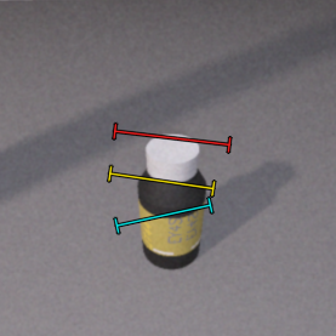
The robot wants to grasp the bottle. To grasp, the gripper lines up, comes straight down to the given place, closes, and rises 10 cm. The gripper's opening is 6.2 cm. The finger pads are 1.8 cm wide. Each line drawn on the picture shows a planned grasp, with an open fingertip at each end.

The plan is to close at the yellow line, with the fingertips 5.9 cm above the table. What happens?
It's held firmly, and lifts cleanly.
